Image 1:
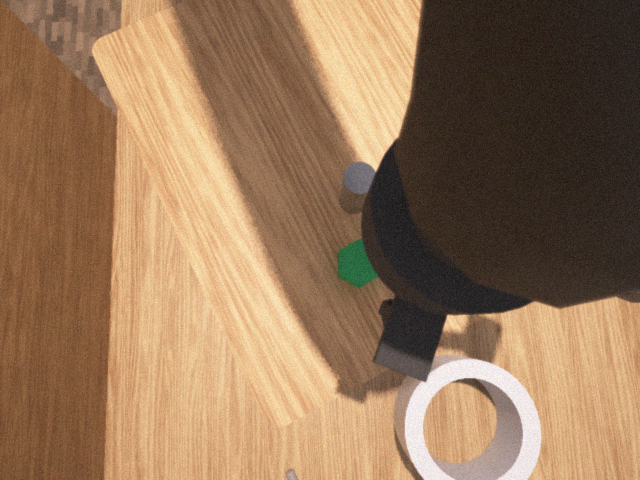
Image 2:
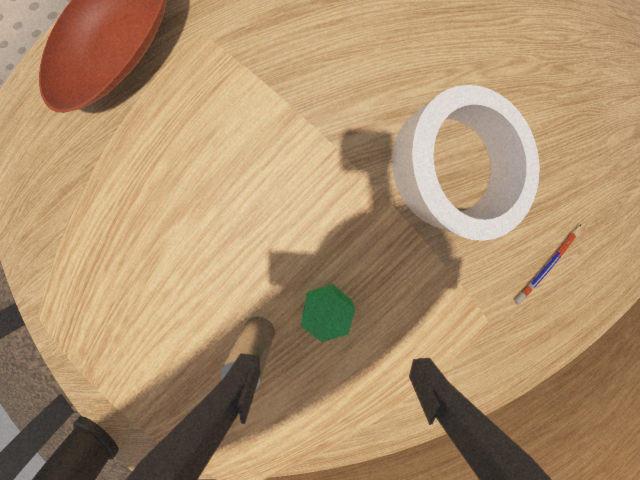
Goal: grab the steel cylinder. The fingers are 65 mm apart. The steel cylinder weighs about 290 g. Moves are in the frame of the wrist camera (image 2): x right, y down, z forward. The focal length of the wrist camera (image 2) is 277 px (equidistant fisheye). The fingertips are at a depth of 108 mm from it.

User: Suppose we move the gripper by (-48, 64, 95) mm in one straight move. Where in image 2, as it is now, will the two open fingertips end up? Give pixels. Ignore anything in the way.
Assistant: (231, 380) and (309, 388)

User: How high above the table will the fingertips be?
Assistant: 30 mm

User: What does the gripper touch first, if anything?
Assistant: The steel cylinder
